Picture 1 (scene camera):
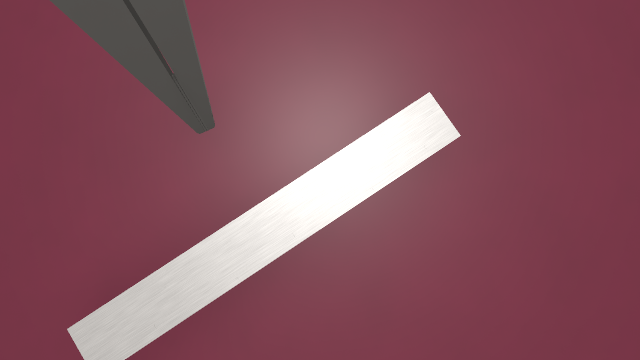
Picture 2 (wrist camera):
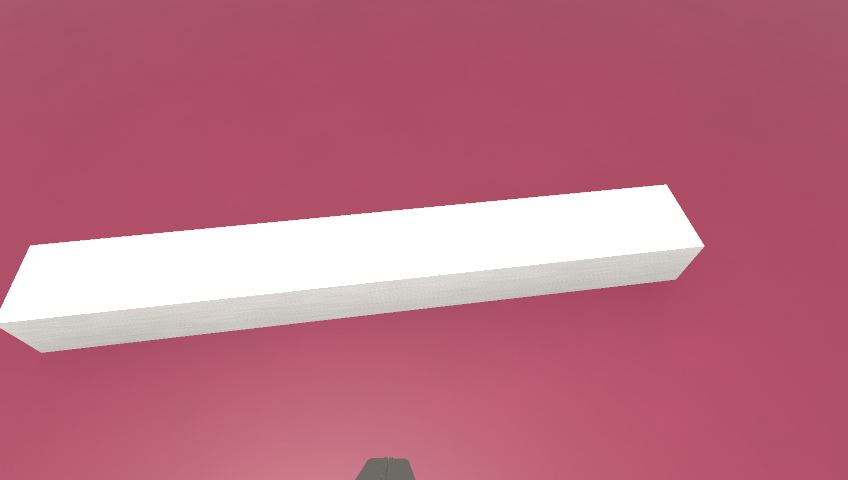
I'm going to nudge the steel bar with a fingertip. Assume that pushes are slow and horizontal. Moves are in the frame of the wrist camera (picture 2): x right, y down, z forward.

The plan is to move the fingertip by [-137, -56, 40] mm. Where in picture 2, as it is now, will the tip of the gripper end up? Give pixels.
[52, 275]

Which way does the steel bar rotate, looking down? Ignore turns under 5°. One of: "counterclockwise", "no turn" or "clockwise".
clockwise
